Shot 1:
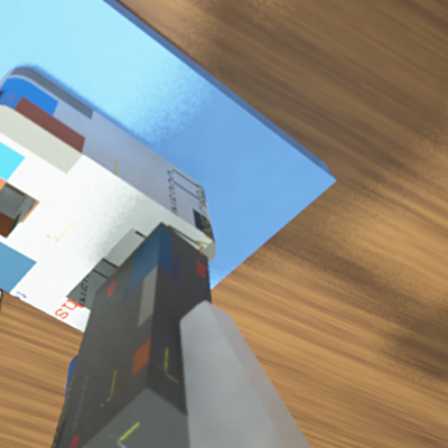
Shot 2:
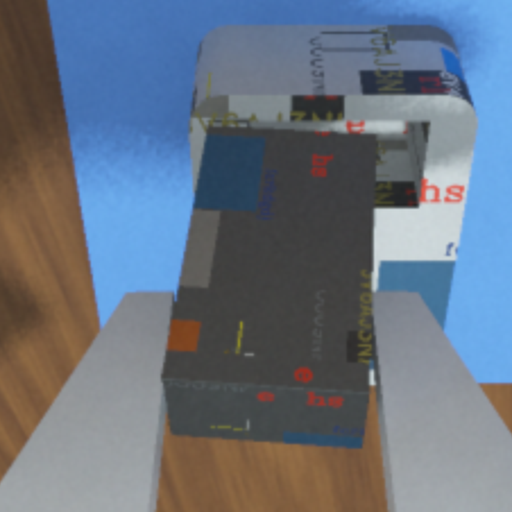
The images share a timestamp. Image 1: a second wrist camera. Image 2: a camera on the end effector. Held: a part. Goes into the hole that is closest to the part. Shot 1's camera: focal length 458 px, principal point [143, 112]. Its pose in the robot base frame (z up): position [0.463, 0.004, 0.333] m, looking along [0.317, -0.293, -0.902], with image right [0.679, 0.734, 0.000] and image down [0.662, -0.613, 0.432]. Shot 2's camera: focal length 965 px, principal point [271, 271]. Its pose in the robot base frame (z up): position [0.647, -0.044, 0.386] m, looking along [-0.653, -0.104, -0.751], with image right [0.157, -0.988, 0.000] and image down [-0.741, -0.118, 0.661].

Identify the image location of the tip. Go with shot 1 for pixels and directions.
[150, 274]

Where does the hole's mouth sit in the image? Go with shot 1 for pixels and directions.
[124, 279]

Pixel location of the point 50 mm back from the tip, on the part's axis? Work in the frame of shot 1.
[132, 428]

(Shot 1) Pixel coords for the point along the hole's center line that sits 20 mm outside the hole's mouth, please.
[121, 335]

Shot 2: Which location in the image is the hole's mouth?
[336, 166]

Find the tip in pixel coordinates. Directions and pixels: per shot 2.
[291, 162]

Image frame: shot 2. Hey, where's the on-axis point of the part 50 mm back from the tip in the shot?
[269, 377]

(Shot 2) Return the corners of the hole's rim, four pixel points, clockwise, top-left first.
[247, 121], [430, 121], [419, 208], [248, 208]

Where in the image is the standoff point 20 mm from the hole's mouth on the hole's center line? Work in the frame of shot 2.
[341, 228]

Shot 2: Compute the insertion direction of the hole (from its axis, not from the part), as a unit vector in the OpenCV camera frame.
[0.00, -0.66, 0.75]

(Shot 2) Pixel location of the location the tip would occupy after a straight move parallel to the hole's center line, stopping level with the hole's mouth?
[291, 153]

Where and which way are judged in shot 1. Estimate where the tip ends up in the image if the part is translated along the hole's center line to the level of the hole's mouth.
[150, 266]

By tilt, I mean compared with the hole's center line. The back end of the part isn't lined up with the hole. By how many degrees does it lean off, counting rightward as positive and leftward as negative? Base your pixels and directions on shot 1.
-5.0°

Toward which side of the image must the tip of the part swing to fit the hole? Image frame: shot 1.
Left

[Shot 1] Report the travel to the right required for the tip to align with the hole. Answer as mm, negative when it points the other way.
-8.0

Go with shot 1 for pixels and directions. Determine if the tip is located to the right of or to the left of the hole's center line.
Right

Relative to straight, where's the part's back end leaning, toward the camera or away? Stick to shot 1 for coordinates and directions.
It's leaning toward the camera.

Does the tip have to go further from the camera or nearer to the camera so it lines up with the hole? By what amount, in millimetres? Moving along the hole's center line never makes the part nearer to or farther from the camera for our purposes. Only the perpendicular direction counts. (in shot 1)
Further, 5.3 mm

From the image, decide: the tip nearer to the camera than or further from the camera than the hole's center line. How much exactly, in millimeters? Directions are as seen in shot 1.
Nearer, 5.3 mm

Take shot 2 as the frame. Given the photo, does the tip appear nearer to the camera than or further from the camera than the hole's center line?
Nearer

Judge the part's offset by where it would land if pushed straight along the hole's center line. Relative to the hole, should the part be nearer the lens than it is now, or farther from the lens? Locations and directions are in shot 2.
Farther

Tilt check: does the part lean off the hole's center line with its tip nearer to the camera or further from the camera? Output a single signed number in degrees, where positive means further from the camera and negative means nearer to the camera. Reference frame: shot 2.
-9.7

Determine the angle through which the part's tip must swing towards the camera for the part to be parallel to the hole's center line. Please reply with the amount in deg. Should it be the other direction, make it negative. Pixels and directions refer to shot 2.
-9.7
